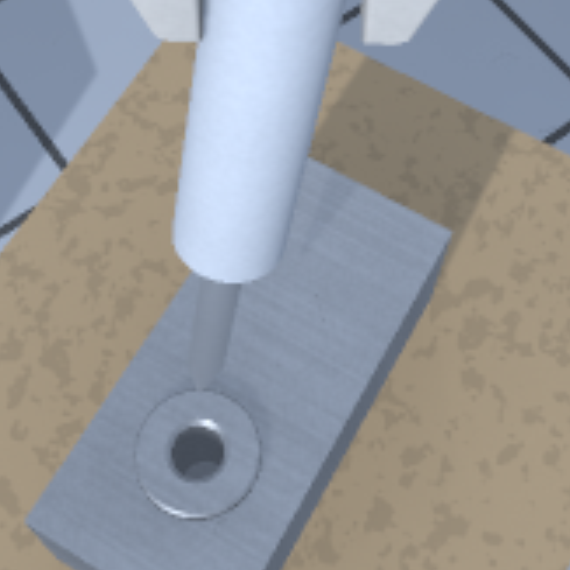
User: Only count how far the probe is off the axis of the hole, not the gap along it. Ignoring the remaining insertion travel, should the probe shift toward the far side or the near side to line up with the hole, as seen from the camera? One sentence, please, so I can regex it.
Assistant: It should shift toward the near side.

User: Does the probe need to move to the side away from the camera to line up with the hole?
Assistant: No

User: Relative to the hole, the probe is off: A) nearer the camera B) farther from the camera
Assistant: B

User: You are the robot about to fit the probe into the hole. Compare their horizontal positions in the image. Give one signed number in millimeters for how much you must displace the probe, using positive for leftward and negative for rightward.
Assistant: +2 mm

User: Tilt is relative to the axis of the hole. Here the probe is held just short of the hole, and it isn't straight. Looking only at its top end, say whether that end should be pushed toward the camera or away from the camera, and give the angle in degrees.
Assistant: Toward the camera, 12°

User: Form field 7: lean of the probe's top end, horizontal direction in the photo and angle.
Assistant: Right, 11°

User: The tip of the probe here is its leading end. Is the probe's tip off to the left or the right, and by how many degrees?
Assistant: The left, 11°
